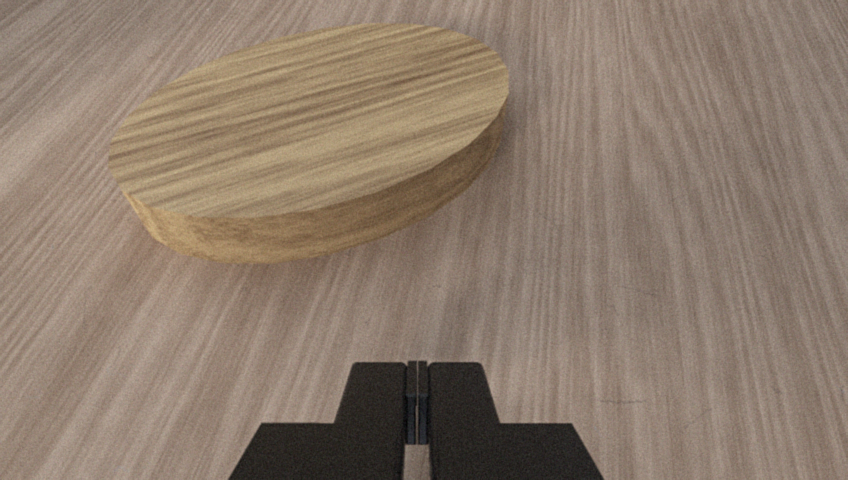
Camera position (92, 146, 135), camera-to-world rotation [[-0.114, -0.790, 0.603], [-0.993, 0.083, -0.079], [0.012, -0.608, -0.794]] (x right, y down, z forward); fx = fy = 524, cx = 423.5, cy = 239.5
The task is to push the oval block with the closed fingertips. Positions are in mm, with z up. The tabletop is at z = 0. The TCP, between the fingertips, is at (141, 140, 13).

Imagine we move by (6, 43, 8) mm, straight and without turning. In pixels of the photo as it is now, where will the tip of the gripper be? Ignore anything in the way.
(229, 363)

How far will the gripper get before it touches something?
All the way

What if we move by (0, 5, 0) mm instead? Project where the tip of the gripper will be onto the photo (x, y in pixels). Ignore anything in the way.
(397, 384)

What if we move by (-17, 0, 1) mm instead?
(425, 455)
